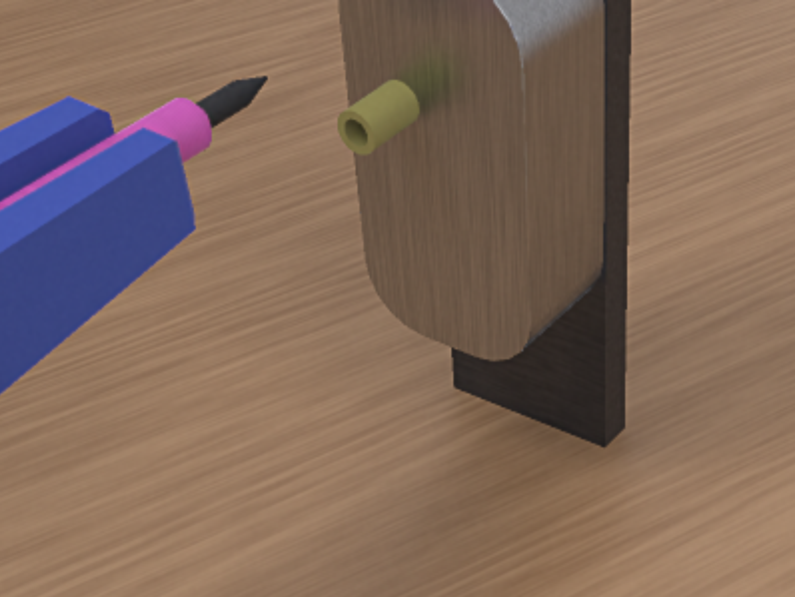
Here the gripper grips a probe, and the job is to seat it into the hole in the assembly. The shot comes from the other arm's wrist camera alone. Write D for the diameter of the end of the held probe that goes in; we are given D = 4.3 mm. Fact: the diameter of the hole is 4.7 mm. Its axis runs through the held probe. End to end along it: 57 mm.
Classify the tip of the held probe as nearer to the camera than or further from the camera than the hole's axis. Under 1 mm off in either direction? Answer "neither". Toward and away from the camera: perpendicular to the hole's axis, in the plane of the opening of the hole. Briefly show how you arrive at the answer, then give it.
Tip at (266, 77), hole at (355, 133)
Gap along the axis ≈ 4.6 mm
Pushed straight in, it lands at (284, 66)
Its miss has a component of 23.4 px further from the camera
Scale that way ≈ 4.12 px/mm
Offset = 23.4 / 4.12 = 5.7 mm
Answer: Further
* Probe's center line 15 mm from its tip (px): (204, 115)
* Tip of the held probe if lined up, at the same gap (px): (338, 145)
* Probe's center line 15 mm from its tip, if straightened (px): (204, 116)
